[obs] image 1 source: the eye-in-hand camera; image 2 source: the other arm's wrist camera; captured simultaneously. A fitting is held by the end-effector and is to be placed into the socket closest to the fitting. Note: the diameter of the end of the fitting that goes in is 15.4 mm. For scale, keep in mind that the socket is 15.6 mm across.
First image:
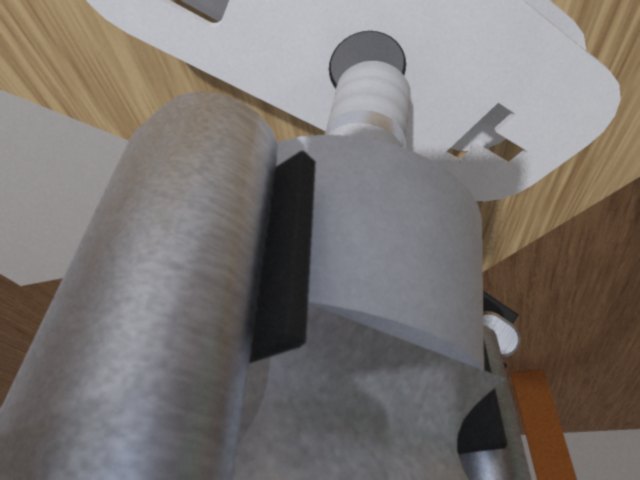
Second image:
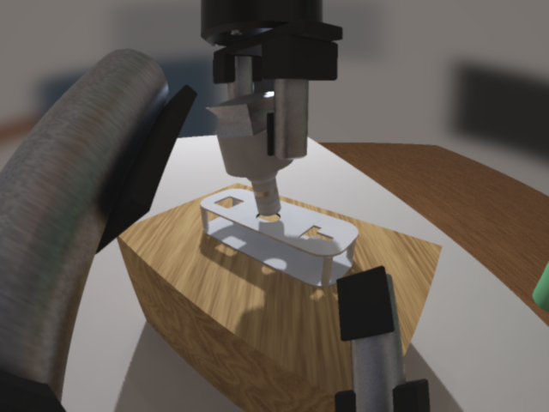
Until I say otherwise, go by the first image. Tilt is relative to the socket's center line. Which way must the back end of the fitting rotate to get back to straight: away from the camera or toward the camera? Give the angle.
Toward the camera, 5°
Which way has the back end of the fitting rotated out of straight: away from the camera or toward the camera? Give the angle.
Away from the camera, 5°
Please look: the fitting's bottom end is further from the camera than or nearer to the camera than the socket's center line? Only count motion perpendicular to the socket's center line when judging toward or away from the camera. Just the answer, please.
Further
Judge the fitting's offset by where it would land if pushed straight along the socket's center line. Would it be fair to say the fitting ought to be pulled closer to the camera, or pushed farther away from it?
pulled
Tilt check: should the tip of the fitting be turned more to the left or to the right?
left
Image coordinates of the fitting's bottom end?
(373,92)
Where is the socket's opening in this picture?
(367,69)
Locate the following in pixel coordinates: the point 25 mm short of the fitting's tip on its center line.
(356,186)
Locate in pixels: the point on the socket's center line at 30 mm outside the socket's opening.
(373,166)
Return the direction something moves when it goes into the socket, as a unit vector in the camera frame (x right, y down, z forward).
[0.02, -0.79, 0.61]
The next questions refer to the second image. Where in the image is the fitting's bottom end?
(269,210)
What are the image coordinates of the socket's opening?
(268,216)
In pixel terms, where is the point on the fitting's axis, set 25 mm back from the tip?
(262,175)
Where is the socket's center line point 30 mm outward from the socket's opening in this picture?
(267,173)
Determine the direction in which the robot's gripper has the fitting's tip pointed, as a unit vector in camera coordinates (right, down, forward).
[0.17, 0.85, 0.50]
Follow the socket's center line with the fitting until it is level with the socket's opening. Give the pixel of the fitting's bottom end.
(269,217)
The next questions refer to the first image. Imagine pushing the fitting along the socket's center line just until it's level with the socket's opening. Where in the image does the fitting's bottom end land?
(372,76)
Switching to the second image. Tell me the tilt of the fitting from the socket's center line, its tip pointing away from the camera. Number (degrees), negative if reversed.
5
